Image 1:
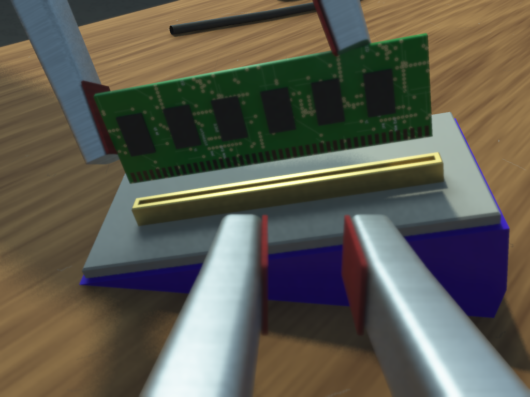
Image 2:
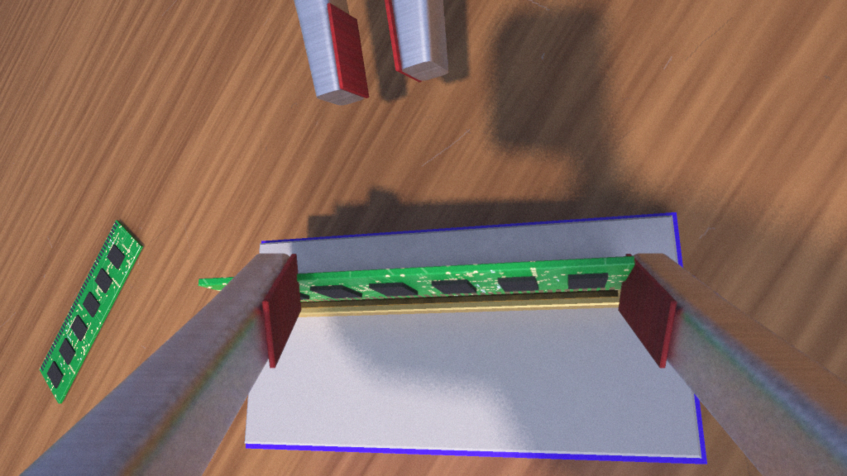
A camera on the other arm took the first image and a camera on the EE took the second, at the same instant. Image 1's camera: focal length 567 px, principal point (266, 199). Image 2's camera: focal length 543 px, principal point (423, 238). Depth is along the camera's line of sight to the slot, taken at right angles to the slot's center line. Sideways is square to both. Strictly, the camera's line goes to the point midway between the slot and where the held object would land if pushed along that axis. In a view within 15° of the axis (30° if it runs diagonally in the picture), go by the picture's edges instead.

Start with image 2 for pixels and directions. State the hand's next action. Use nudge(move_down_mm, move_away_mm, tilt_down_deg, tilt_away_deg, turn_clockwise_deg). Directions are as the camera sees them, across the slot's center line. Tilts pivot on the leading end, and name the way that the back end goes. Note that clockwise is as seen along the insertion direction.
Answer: nudge(0.3, 0.0, 0, 0, 0)
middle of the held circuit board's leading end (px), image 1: (275, 160)
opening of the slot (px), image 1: (280, 181)
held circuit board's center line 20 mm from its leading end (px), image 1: (261, 100)
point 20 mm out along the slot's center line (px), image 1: (267, 124)
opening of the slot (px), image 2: (436, 298)
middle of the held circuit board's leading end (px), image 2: (430, 293)
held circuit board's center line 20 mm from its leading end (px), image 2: (408, 280)
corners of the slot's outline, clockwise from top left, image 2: (286, 300), (610, 287), (611, 296), (285, 308)
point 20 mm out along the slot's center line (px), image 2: (416, 286)
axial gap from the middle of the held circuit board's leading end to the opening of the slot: 7.8 mm
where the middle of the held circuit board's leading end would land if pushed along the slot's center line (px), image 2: (437, 297)
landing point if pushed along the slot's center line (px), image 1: (280, 181)
